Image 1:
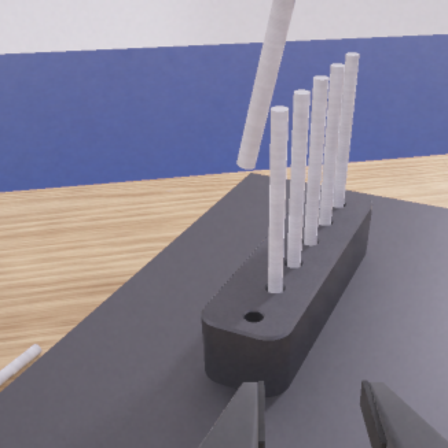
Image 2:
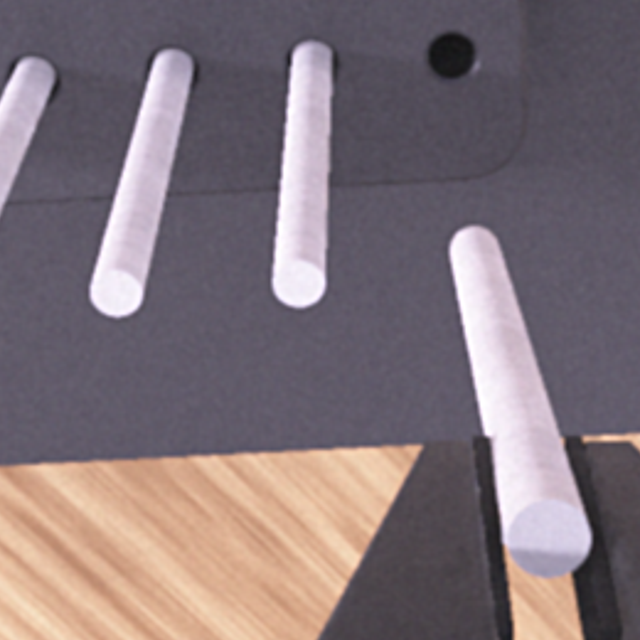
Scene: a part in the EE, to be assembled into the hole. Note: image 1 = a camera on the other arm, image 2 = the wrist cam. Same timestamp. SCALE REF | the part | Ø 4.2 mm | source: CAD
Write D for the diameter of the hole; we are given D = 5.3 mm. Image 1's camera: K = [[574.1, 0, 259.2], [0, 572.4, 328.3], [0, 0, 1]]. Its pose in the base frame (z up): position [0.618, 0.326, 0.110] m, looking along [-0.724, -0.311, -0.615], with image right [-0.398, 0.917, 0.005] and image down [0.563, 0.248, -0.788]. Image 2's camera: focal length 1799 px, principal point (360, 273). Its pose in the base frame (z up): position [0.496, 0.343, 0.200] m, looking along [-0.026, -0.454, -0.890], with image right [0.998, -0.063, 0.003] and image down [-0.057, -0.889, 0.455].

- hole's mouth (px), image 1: (253, 315)
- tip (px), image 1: (245, 164)
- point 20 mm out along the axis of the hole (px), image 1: (253, 252)
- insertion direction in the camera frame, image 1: [0.00, 0.79, 0.62]
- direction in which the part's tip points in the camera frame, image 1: [-0.22, 0.70, 0.68]
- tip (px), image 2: (474, 250)
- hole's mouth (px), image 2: (452, 57)
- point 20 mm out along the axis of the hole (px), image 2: (462, 128)
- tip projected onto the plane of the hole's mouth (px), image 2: (451, 75)
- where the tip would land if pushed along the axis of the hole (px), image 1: (247, 313)
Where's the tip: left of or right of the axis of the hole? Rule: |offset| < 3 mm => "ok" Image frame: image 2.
ok
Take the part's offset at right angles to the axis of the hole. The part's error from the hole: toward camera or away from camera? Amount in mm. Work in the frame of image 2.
Away from camera, 2.0 mm.
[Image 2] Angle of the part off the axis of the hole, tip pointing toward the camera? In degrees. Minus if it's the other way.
-13.9
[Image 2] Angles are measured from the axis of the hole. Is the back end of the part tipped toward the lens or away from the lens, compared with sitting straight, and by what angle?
Toward the lens, 13.9°
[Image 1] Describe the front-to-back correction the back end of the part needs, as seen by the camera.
Leaning away from the camera
